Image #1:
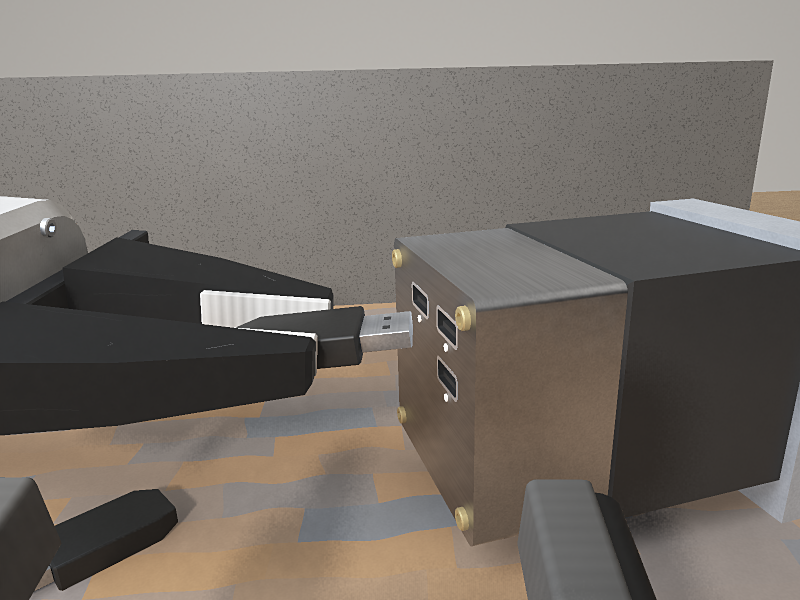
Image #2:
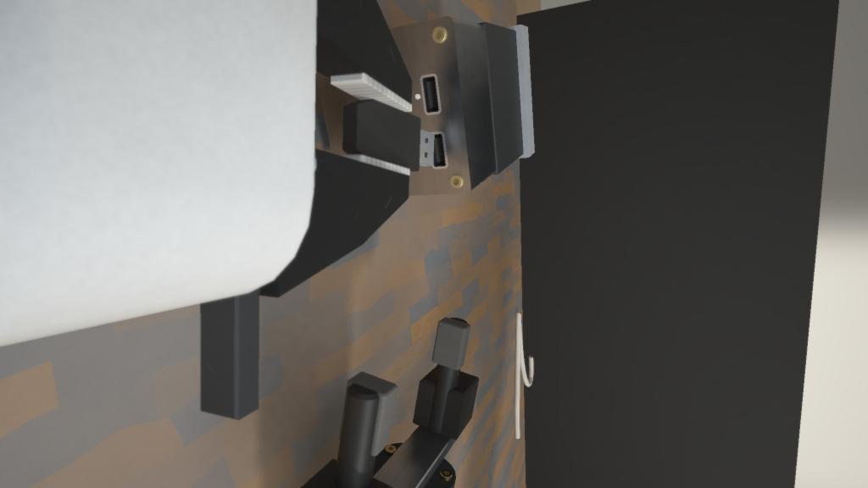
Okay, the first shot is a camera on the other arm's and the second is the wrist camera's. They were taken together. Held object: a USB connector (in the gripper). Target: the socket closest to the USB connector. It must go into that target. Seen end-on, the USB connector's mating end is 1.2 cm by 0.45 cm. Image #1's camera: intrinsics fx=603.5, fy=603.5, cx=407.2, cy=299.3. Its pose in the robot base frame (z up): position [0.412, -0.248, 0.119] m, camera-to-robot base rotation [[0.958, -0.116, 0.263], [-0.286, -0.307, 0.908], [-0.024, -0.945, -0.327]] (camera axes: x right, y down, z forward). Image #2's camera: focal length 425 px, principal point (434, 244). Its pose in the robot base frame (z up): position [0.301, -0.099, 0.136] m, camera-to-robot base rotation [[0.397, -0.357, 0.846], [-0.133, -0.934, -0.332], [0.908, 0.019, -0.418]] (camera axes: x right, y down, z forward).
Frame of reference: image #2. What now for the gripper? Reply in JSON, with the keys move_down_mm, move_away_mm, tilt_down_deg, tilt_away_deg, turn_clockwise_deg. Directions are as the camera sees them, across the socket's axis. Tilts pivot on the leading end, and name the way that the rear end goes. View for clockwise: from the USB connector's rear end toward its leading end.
{"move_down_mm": 1.4, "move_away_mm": 0.5, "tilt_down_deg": 19, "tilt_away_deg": 0, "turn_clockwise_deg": -1}
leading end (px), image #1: (411, 328)
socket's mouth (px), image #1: (446, 326)
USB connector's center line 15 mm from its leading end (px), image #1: (350, 335)
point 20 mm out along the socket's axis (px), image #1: (365, 337)
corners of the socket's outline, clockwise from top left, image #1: (437, 308), (456, 325), (456, 346), (437, 327)
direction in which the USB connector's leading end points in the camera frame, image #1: [0.99, -0.11, -0.07]
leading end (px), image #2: (429, 150)
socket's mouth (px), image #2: (437, 150)
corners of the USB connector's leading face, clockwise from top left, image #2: (424, 134), (434, 133), (433, 166), (423, 166)
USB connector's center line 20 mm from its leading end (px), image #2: (398, 141)
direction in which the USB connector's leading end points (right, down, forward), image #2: [0.51, -0.04, 0.86]
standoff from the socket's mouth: 8.3 mm
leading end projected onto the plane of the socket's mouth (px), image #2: (437, 146)
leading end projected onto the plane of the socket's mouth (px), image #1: (444, 324)
